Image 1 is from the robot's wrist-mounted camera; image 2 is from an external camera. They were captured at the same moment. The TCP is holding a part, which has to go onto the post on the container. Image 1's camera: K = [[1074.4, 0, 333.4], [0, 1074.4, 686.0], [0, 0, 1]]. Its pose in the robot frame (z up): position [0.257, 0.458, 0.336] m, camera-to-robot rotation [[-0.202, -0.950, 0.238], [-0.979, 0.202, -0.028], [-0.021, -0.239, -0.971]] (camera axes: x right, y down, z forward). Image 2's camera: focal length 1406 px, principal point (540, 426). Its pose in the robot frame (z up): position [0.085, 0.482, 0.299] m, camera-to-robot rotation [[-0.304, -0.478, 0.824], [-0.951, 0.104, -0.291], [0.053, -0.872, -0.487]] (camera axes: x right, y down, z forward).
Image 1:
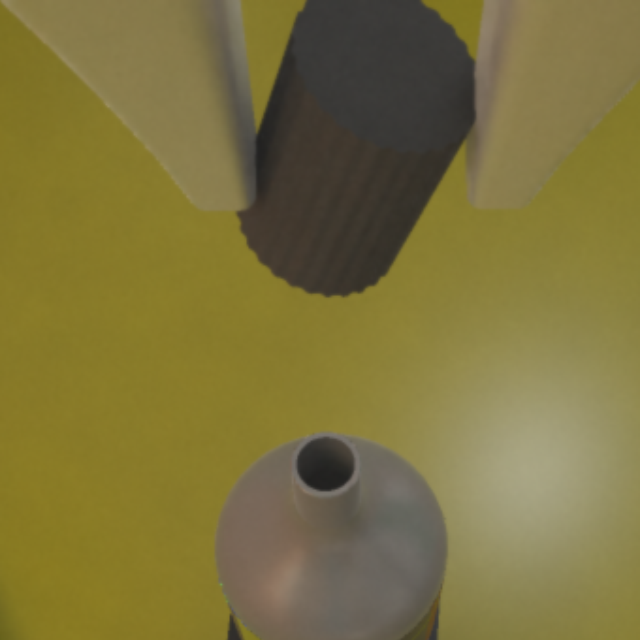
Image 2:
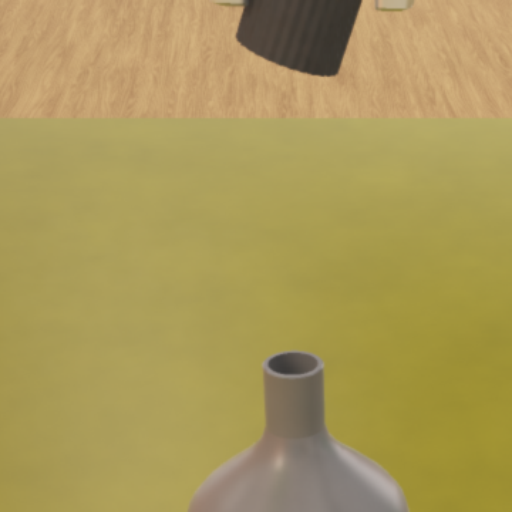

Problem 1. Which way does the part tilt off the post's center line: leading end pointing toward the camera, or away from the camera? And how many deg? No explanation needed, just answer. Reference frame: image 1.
0 deg
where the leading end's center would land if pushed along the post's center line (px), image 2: (297, 363)
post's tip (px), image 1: (325, 464)
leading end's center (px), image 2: (287, 54)
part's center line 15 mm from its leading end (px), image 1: (363, 123)
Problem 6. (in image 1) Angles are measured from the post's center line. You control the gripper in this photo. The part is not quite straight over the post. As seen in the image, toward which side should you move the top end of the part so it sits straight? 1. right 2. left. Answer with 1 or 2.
2
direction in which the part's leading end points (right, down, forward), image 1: [-0.31, 0.25, 0.92]
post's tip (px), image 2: (293, 363)
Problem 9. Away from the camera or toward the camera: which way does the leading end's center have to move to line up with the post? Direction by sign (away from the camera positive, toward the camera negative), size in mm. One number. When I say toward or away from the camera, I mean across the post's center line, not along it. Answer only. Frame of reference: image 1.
+0.1
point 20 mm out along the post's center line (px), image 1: (321, 404)
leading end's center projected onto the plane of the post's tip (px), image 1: (331, 464)
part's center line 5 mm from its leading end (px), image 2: (295, 27)
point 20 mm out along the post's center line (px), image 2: (289, 269)
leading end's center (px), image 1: (318, 222)
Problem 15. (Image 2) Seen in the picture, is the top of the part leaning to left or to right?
right
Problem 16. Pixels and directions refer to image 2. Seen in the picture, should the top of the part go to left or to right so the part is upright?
left
